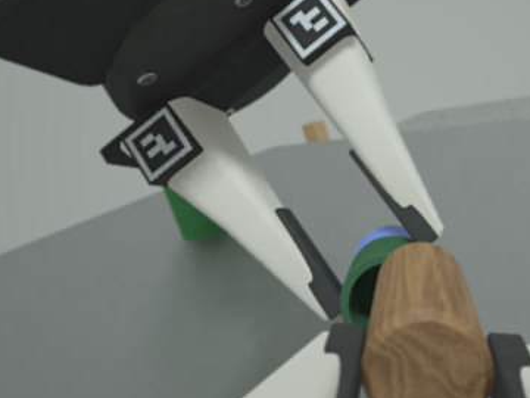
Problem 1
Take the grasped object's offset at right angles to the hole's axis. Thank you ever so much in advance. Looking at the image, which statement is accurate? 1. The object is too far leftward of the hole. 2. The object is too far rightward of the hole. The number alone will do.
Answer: 2
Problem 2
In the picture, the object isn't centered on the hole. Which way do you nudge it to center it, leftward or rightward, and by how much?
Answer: Leftward, 7.2 mm
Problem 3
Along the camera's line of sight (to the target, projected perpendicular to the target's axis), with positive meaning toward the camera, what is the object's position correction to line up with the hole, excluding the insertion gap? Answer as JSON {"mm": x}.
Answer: {"mm": -6.6}
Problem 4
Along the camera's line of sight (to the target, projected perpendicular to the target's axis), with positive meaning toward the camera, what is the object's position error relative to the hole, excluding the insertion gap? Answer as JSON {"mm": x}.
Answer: {"mm": 6.6}
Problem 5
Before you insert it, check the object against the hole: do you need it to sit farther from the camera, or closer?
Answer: Farther
